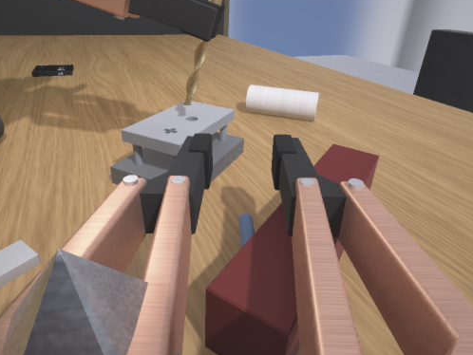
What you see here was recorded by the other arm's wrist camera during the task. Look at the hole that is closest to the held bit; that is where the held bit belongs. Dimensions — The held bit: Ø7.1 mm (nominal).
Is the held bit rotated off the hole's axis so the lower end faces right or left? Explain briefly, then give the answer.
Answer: Lower end at (187, 104)
30 mm back along its center line: (200, 55)
If it were straight, that would be at (186, 53)
The difference has a component of 14.2 px right
At about 1.78 px/mm, that's 14.2 / 1.78 = 8.0 mm
Its top leans asin(8.0 / 30) = 15° that way, so its lower end points left
Final answer: Left
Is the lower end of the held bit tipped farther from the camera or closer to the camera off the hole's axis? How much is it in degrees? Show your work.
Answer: If it were straight, the held bit would be seen about 72° from end-on
It's seen about 73° from end-on
Its top leans 73 - 72 = 1° farther from the camera, so its lower end points closer to the camera
Final answer: 1 deg closer
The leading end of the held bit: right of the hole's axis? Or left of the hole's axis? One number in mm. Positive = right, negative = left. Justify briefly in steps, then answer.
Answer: Lower end at (187, 104), hole at (192, 118)
Gap along the axis ≈ 9.6 mm
Pushed straight in, it lands at (187, 119)
Its miss has a component of 4.5 px left
Scale that way ≈ 1.63 px/mm
Offset = 4.5 / 1.63 = 2.8 mm
Final answer: -2.8
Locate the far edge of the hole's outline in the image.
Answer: (191, 116)
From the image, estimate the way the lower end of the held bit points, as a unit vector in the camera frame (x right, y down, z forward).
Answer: [-0.31, 0.88, 0.37]
